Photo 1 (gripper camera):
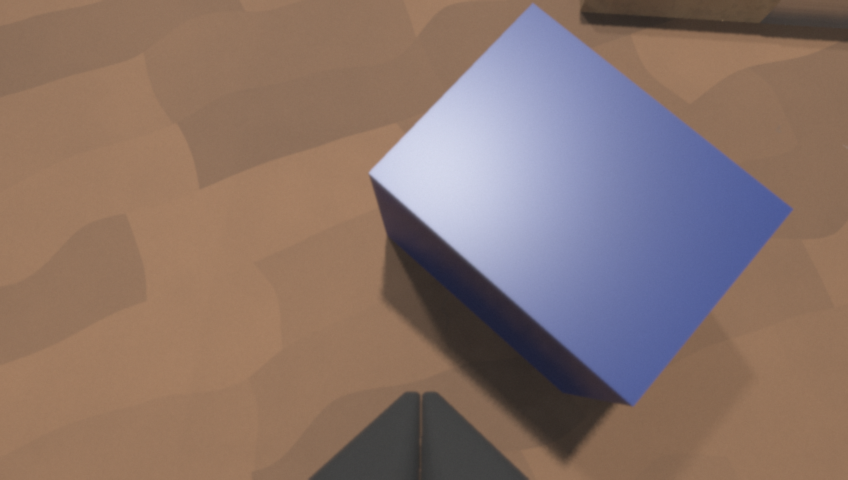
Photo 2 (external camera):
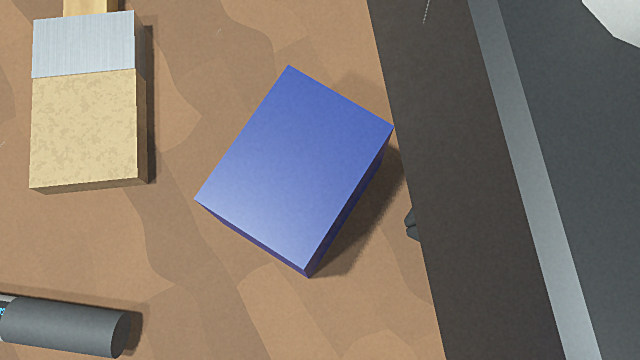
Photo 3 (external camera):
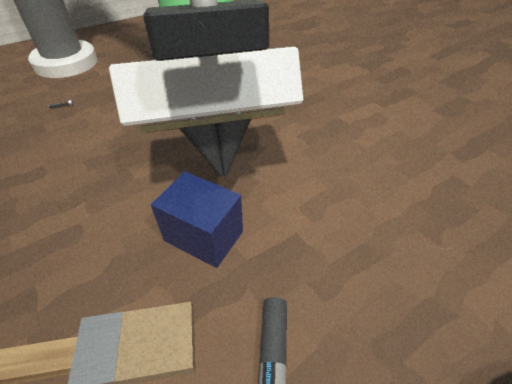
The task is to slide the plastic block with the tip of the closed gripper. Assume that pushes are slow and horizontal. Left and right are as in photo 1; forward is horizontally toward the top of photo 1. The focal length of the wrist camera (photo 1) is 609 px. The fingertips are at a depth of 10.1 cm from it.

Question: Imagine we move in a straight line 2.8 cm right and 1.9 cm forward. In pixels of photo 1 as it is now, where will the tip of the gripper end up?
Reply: (585, 298)

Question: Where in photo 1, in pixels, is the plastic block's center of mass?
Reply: (549, 224)

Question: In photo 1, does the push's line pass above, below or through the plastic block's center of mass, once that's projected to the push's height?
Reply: Below it

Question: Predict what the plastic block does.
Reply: It slides, and turns counterclockwise by about 20° (seen from above).

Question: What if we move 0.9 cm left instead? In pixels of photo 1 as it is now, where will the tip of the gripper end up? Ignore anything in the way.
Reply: (365, 409)

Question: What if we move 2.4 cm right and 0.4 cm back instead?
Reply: (565, 435)
